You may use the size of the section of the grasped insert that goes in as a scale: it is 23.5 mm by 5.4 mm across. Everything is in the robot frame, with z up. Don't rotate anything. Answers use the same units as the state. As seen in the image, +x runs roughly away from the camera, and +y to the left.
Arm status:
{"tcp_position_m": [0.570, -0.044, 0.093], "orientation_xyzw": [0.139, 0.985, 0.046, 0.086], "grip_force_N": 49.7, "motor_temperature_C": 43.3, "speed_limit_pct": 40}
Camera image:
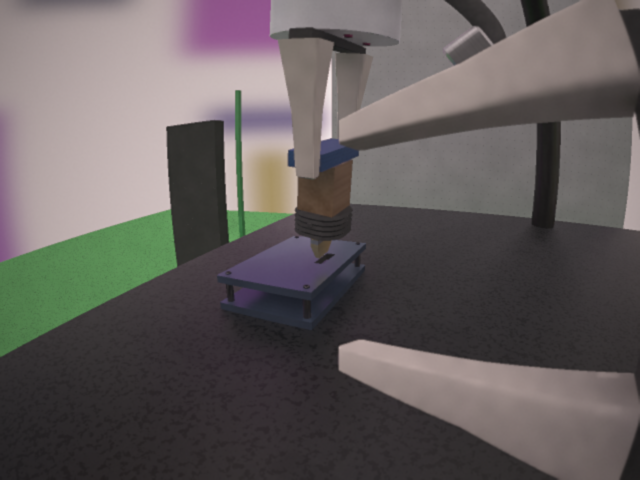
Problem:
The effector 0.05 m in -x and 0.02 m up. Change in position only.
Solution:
[-0.050, 0.000, 0.020]
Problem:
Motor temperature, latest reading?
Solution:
43.3 C
